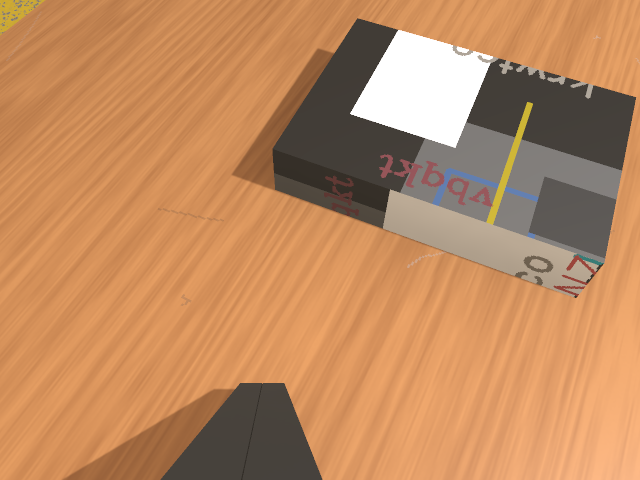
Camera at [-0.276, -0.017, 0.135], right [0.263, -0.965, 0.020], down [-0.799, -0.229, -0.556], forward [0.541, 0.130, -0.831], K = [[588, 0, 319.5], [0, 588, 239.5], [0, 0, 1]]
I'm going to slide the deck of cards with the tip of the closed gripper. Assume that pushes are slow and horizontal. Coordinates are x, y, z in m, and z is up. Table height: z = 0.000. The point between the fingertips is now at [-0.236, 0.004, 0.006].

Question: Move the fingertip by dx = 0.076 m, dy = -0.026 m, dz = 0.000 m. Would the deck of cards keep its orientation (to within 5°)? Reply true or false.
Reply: true
